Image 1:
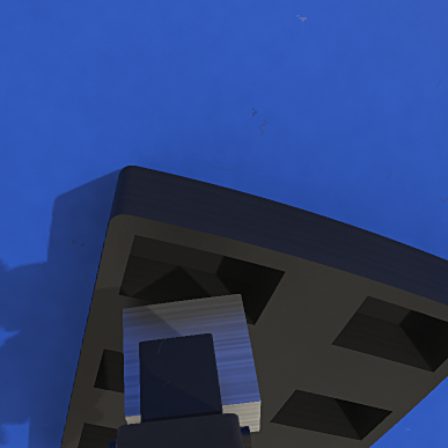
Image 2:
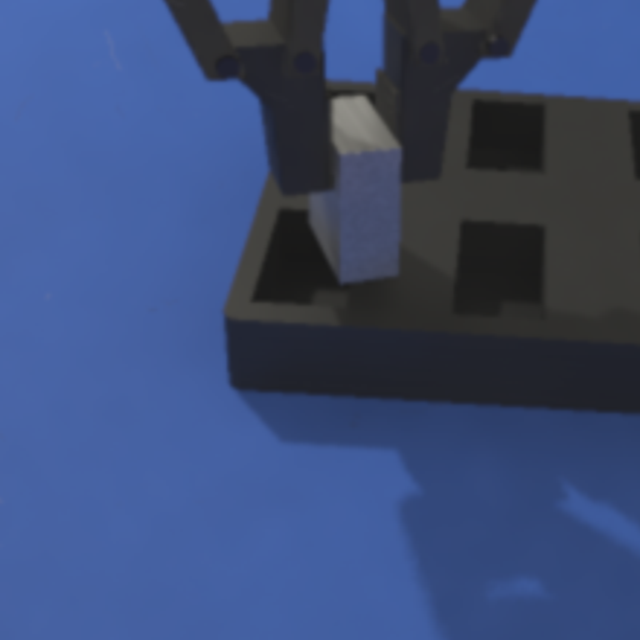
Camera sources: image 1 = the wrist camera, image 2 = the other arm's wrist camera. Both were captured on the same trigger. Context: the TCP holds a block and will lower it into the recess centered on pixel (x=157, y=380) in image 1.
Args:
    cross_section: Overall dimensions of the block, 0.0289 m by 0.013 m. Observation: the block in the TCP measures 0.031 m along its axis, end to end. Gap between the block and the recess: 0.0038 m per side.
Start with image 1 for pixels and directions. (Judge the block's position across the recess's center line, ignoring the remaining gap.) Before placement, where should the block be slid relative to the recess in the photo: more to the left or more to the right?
It should be slid more to the left.
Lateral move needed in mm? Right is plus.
-6 mm
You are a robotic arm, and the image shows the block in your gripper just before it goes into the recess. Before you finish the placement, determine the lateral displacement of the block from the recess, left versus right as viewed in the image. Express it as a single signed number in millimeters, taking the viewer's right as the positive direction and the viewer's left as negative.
+6 mm
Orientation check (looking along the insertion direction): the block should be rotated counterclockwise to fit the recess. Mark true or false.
False
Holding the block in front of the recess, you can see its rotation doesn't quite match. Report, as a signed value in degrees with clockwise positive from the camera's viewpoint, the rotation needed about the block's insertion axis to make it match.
+22 degrees
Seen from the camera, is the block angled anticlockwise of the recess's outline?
Yes
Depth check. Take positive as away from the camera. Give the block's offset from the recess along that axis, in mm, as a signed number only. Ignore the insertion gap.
-33
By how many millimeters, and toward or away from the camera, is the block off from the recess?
33 mm toward the camera.
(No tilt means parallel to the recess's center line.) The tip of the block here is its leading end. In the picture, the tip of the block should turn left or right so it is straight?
right
